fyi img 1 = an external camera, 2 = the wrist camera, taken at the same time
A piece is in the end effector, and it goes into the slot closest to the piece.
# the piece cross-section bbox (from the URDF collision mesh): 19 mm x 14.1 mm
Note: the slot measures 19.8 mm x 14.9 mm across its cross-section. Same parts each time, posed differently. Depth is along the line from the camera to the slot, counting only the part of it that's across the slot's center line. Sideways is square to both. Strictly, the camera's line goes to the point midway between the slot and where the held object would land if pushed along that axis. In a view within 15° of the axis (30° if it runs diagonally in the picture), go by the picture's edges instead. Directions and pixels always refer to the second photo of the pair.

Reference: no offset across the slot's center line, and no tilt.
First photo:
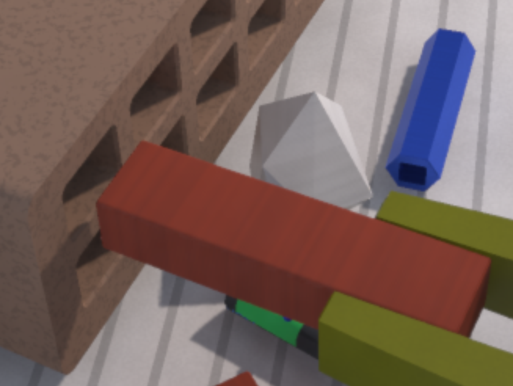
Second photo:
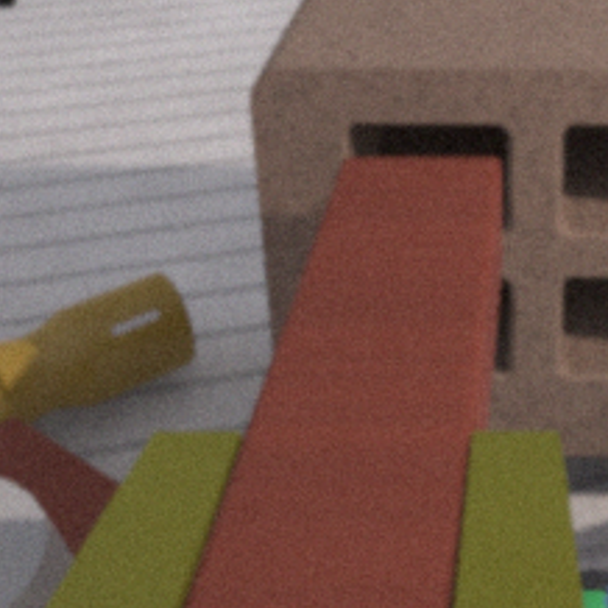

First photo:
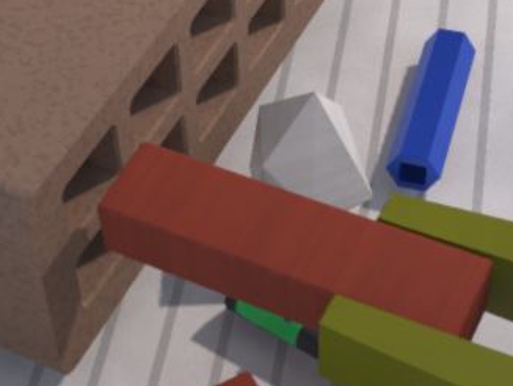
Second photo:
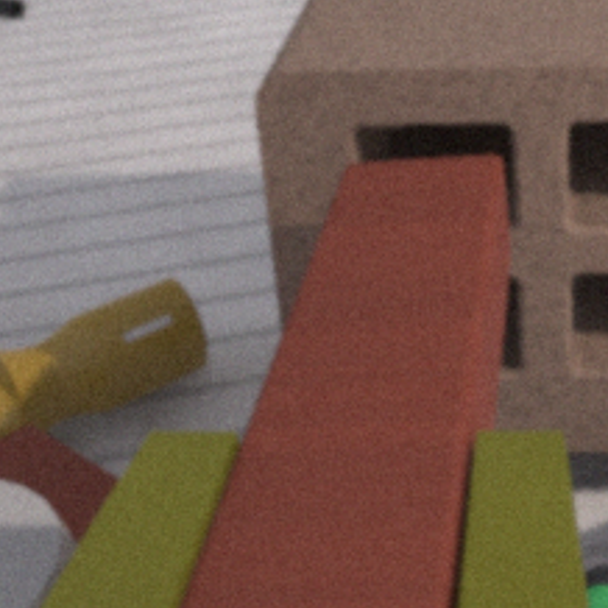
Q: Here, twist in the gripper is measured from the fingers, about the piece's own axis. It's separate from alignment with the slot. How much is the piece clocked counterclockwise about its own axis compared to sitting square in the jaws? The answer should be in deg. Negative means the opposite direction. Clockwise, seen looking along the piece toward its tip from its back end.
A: 4
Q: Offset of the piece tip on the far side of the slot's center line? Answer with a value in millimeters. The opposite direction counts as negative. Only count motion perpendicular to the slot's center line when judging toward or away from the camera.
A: 0
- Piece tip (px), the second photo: (428, 210)
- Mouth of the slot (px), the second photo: (434, 181)
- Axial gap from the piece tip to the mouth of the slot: 7 mm

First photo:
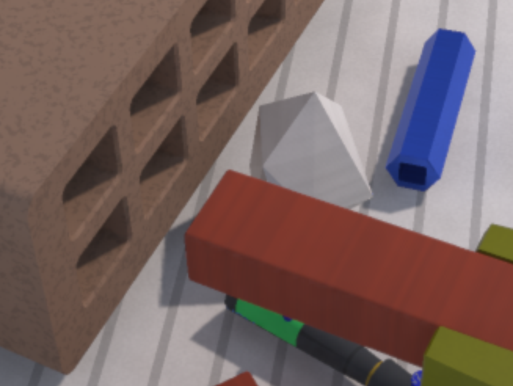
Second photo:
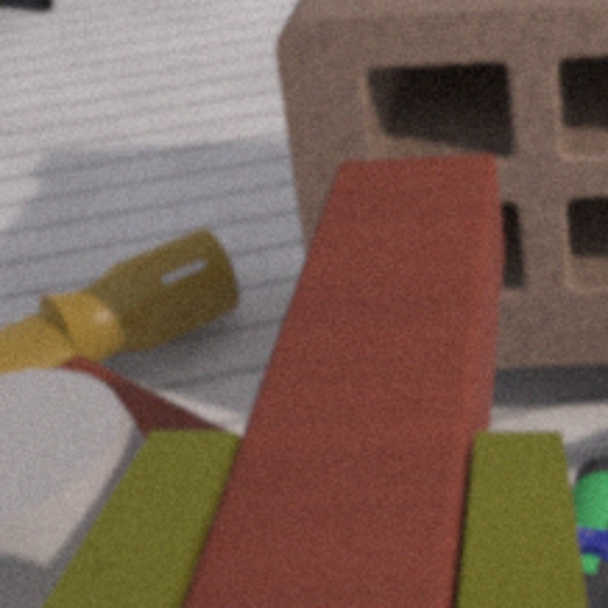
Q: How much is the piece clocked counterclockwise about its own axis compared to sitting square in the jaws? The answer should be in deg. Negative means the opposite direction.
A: 3
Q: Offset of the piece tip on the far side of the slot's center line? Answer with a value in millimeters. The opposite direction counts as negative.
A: 0
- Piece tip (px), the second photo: (421, 208)
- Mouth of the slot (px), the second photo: (439, 116)
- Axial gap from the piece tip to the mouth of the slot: 26 mm

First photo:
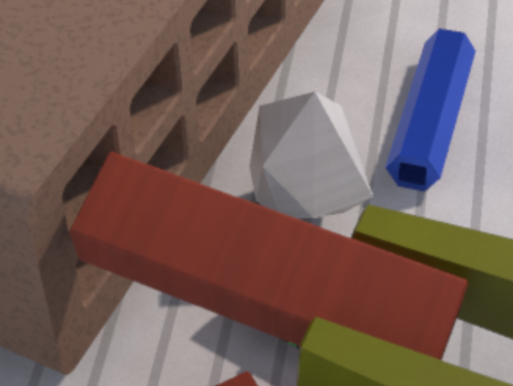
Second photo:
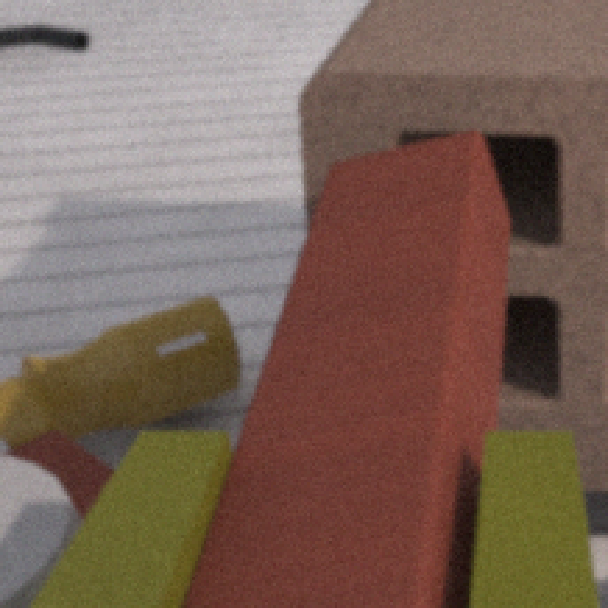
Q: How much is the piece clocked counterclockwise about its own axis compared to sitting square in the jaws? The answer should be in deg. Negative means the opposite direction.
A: 14
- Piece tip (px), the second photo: (420, 195)
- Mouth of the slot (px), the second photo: (476, 193)
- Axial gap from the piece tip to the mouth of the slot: 4 mm

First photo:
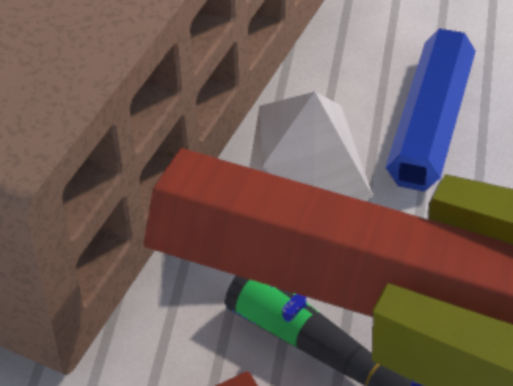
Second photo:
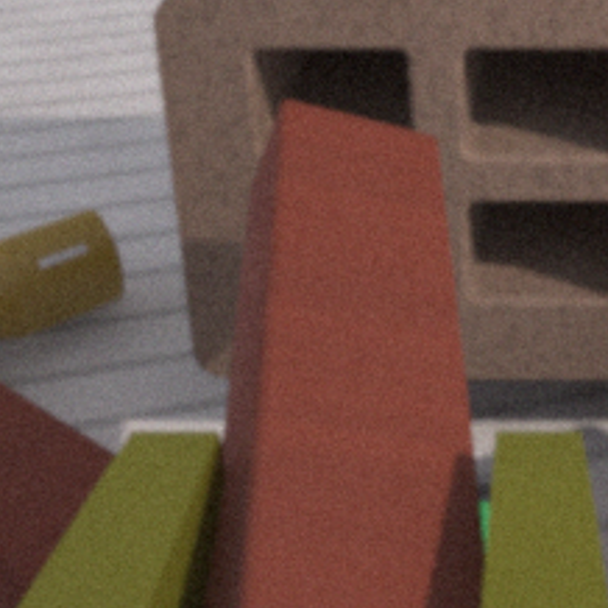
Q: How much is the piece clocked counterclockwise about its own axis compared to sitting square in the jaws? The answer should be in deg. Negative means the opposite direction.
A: -22
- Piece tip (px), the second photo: (344, 165)
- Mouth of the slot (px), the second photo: (332, 105)
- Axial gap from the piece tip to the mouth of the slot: 14 mm
